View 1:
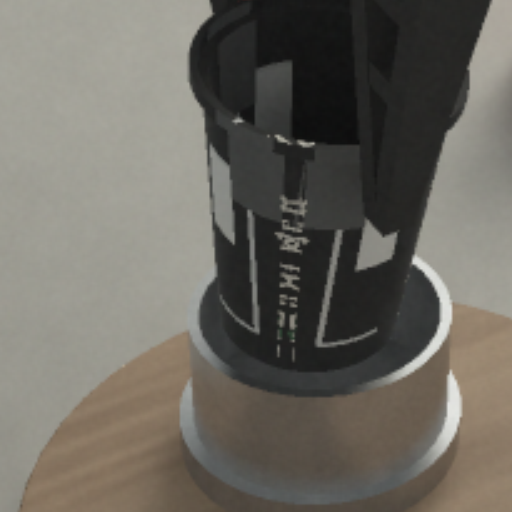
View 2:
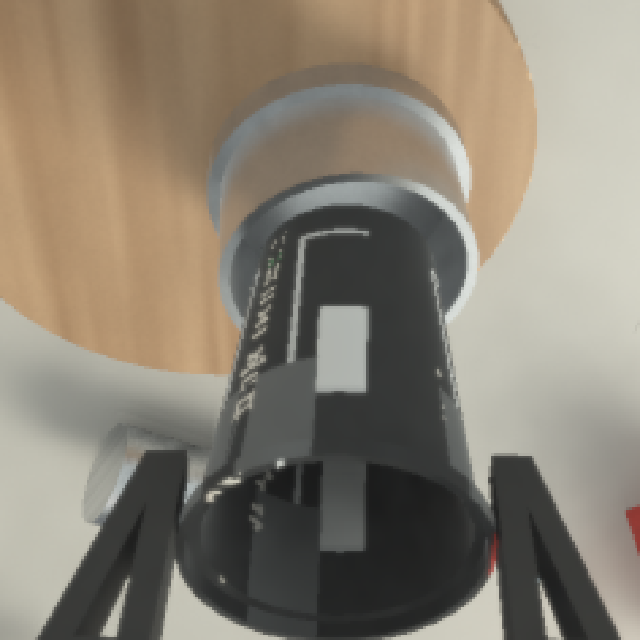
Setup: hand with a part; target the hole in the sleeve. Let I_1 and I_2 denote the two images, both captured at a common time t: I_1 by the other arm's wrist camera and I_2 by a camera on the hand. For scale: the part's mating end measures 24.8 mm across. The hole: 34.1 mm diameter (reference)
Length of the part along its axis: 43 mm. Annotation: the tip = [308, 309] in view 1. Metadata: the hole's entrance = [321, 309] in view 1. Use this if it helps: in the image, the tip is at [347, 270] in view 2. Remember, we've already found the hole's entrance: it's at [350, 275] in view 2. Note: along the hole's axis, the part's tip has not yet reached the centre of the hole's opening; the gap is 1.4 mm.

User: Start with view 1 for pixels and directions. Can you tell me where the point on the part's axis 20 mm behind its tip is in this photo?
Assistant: [318, 201]
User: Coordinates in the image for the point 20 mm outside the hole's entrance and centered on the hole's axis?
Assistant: [320, 196]
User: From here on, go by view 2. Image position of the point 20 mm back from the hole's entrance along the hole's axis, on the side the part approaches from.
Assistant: [363, 385]
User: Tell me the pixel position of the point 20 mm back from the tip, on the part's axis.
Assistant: [343, 385]
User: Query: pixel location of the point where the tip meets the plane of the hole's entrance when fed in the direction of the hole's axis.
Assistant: [346, 263]
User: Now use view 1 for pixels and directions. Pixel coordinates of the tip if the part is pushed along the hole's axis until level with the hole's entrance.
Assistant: [309, 317]
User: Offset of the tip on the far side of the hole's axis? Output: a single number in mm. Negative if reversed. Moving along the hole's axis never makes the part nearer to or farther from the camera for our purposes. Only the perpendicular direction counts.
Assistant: -1.7
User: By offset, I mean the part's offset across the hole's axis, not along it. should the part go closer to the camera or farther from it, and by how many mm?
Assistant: farther from the camera, 1.7 mm
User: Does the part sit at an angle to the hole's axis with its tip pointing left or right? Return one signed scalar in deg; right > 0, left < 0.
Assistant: -4
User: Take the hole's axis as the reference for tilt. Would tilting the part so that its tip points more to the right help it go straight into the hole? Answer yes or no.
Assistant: yes
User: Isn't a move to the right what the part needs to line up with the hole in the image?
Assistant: Yes
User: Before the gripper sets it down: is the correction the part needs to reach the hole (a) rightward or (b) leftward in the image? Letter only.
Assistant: a
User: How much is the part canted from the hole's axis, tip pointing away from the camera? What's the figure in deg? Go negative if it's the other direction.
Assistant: +4
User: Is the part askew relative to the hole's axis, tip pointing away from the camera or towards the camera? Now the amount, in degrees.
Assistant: 4° away
